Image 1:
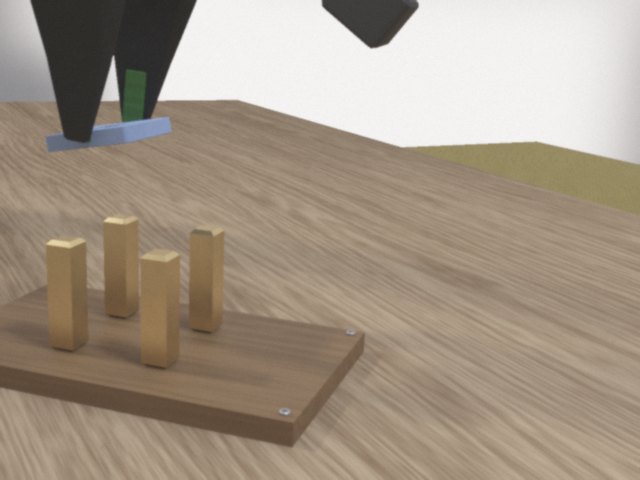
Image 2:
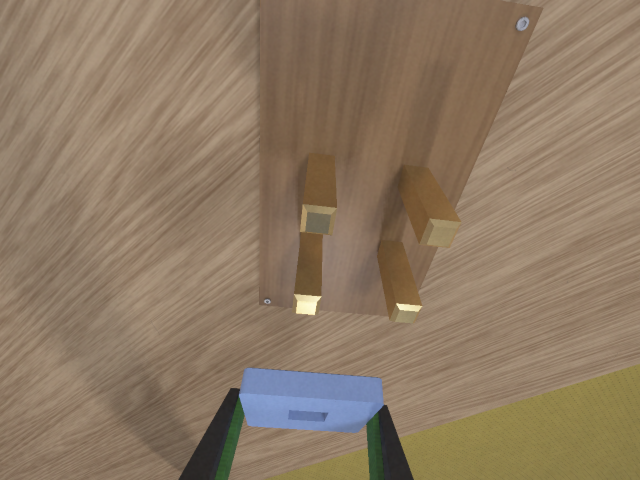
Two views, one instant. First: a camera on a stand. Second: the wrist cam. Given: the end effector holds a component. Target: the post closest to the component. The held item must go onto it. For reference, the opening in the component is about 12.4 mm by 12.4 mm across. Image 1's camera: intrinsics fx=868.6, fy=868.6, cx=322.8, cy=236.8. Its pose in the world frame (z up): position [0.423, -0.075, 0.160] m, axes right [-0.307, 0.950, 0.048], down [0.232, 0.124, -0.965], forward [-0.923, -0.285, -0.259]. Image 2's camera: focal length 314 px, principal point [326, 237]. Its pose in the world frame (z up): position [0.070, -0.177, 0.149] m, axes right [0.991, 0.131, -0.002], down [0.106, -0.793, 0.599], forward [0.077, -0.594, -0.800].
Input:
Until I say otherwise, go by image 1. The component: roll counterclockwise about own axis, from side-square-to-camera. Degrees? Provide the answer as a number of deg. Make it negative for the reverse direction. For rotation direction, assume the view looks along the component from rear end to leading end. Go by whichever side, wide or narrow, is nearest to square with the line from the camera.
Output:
-32

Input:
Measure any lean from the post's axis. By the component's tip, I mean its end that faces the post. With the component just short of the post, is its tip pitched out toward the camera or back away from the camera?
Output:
Out toward the camera

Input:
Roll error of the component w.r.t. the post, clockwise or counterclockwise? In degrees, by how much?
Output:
0°

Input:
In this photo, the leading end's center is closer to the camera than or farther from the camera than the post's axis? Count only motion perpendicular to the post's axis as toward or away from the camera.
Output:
Closer

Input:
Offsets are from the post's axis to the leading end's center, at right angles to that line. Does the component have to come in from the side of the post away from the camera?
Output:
No

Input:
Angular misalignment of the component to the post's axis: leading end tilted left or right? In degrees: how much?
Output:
9° right

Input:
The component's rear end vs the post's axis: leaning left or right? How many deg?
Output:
9° left
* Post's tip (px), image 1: [120, 216]
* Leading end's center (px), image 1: [111, 142]
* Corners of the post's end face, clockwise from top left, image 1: [108, 217], [117, 213], [133, 215], [124, 219]
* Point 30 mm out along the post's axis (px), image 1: [120, 153]
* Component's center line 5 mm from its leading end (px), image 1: [109, 131]
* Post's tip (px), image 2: [306, 307]
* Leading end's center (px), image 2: [309, 392]
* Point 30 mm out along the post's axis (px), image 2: [301, 374]
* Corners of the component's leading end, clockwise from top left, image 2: [243, 366], [383, 377], [356, 412], [251, 405]
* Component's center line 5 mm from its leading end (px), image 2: [307, 408]
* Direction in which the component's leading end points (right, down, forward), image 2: [0.03, -0.74, 0.67]
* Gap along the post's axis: 35.2 mm
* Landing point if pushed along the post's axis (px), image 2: [312, 312]
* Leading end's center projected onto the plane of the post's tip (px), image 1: [112, 217]

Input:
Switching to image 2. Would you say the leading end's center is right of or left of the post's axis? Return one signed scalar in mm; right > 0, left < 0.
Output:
3.0

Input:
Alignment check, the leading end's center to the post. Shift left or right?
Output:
Left
